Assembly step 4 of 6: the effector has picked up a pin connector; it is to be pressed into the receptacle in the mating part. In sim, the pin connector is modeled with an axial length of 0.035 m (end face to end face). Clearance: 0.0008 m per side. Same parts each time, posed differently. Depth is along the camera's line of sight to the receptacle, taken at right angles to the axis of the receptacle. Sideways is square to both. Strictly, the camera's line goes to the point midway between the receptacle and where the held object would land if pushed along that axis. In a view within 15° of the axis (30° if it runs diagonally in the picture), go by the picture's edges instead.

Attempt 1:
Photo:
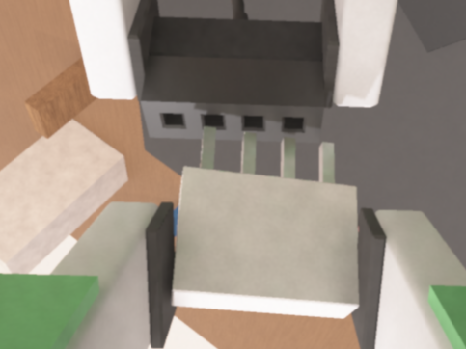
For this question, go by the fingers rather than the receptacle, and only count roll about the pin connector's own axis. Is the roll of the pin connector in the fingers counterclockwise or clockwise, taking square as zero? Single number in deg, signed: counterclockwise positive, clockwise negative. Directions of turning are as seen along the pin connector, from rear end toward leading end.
-10

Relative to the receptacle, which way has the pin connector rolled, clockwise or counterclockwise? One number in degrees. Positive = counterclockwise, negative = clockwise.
-10

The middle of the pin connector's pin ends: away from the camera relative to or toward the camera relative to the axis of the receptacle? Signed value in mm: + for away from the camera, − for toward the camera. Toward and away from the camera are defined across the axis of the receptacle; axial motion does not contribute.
+1.9

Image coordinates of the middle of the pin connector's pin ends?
[269, 138]

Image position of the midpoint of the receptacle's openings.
[233, 122]

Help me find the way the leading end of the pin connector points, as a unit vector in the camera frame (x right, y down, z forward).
[0.02, -0.92, 0.38]

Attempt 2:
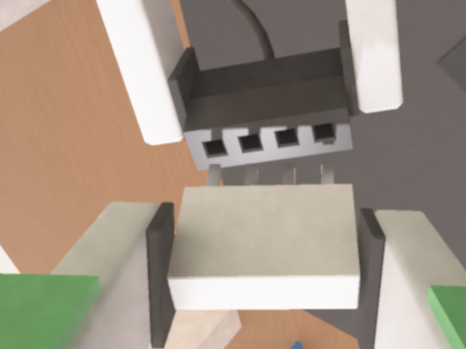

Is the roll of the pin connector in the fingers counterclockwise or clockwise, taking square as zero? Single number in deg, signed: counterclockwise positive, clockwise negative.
+5

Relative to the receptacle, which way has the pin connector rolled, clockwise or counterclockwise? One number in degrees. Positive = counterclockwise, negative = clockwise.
-8

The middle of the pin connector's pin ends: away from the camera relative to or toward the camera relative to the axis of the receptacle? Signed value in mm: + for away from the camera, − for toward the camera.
+3.5

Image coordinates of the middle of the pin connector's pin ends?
[271, 167]

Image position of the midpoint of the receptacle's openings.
[268, 140]

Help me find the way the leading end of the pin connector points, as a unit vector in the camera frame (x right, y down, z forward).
[0.03, -0.72, 0.70]

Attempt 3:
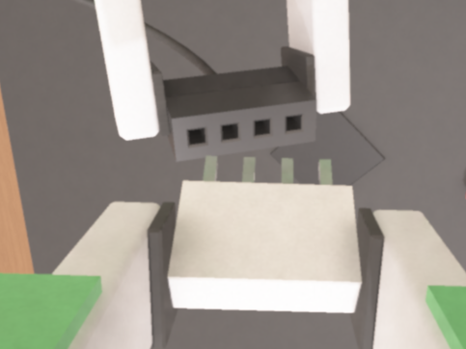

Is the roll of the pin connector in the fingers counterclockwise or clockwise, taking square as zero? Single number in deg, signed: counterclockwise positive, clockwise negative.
0

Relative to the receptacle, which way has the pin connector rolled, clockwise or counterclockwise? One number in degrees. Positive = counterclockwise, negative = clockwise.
0

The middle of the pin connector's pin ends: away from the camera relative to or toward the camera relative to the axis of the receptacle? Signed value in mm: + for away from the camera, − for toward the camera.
-1.9

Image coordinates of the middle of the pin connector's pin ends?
[268, 161]

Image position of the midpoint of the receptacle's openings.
[247, 130]

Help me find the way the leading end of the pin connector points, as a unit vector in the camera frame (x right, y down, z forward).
[0.01, -0.76, 0.65]

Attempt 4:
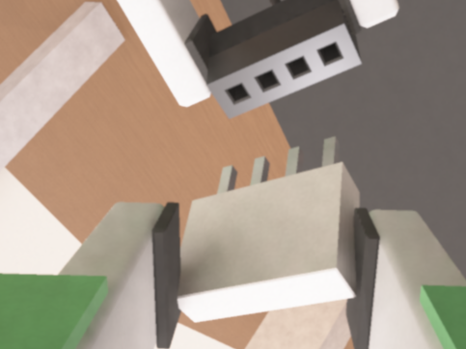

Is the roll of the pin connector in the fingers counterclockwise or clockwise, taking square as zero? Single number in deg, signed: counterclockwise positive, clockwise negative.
+28

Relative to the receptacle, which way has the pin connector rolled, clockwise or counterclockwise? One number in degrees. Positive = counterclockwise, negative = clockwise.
0

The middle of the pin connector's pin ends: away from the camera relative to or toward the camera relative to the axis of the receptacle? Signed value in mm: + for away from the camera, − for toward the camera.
+3.1

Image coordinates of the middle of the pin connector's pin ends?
[279, 156]

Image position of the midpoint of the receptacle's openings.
[282, 74]

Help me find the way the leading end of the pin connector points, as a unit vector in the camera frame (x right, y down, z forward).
[0.11, -0.80, 0.59]

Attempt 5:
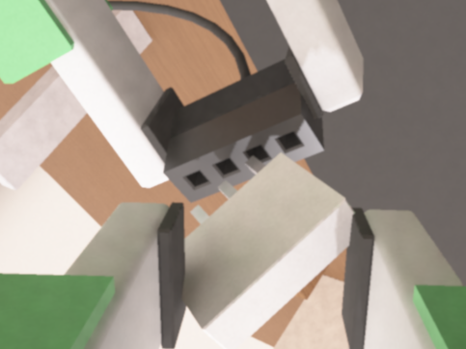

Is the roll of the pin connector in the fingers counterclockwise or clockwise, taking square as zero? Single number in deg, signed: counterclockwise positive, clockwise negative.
+36

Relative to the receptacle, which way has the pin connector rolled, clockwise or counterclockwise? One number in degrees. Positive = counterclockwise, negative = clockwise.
0

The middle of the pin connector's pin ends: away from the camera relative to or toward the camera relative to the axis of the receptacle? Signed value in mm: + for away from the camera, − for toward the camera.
+4.7

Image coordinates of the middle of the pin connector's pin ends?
[211, 199]

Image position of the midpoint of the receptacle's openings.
[241, 161]

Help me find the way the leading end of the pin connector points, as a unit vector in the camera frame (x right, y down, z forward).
[-0.46, -0.44, 0.77]

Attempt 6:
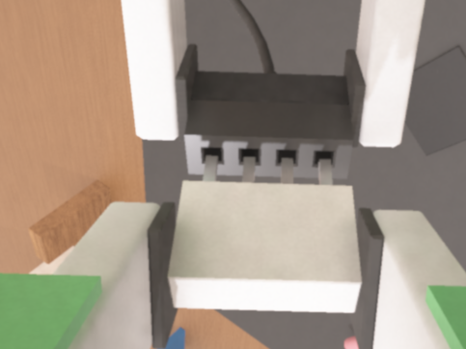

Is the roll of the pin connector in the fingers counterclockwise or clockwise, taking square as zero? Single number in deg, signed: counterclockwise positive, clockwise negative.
0

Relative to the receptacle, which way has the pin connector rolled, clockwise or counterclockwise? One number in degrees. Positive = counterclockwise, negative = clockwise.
0

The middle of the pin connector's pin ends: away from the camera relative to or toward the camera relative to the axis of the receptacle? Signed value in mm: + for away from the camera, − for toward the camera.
0.0

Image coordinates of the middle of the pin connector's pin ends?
[268, 161]

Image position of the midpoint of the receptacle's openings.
[268, 157]

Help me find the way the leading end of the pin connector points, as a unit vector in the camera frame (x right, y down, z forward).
[0.01, -0.76, 0.65]

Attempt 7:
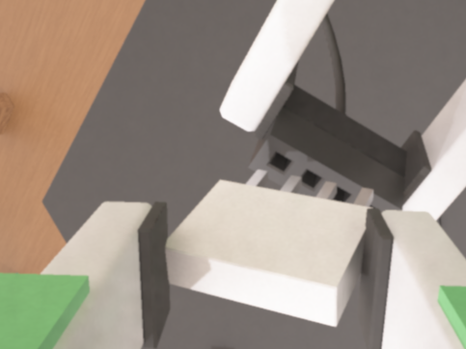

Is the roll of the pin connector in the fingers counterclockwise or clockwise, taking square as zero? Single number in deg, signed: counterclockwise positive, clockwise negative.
+5

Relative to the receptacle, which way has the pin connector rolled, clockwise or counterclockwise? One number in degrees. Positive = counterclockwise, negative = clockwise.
+33

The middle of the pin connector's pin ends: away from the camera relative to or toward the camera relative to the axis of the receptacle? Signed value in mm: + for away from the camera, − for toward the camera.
-5.8

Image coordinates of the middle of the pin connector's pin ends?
[313, 183]

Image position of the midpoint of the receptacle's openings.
[325, 188]

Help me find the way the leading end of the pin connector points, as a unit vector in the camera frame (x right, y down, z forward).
[0.39, -0.57, 0.72]

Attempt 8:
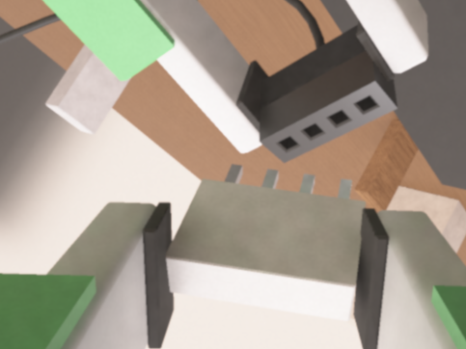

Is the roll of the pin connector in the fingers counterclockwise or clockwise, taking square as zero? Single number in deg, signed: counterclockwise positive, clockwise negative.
0

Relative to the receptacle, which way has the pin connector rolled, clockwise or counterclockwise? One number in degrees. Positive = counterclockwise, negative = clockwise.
-38

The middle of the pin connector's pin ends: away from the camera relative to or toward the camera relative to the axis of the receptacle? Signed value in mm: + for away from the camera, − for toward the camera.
-12.0

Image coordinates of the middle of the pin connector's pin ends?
[290, 176]

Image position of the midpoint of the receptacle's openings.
[325, 125]

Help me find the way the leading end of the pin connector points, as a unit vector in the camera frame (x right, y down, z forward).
[0.19, -0.64, 0.75]
